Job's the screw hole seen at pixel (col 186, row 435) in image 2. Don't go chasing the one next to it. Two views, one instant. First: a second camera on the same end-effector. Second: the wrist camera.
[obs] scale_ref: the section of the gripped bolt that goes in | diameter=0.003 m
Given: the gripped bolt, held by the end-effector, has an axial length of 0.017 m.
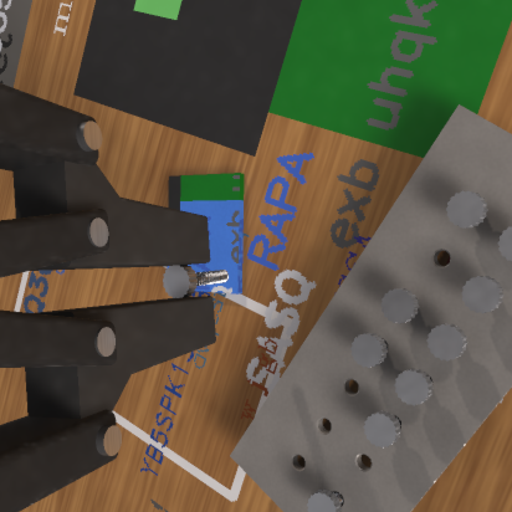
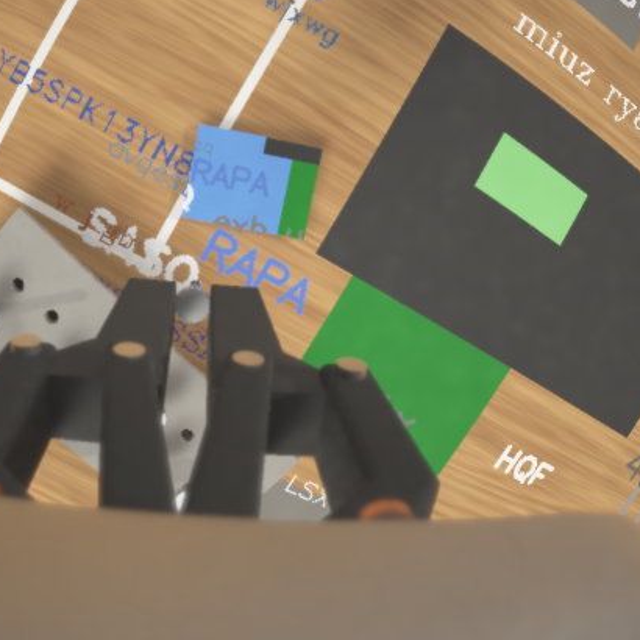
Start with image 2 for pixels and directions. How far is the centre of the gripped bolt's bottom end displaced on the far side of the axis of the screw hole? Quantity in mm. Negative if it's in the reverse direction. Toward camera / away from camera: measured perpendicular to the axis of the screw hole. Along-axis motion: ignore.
-44.6
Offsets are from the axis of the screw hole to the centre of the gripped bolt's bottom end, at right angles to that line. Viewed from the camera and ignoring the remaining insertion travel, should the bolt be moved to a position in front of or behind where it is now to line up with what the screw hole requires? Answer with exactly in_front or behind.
behind
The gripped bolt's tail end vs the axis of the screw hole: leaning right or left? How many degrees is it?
left, 1.6 degrees
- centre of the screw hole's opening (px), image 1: (441, 258)
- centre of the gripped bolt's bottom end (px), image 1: (223, 276)
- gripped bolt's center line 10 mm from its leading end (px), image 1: (197, 279)
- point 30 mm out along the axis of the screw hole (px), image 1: (386, 261)
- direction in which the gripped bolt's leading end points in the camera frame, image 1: [0.58, -0.04, 0.81]
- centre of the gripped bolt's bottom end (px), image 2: (196, 285)
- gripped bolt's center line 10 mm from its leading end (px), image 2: (194, 296)
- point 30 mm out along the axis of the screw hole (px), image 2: (183, 493)
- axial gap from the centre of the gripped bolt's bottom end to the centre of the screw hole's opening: 15.2 mm
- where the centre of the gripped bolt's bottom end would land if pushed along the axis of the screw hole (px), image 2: (197, 271)
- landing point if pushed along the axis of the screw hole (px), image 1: (258, 273)
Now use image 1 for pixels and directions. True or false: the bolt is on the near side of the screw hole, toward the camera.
False
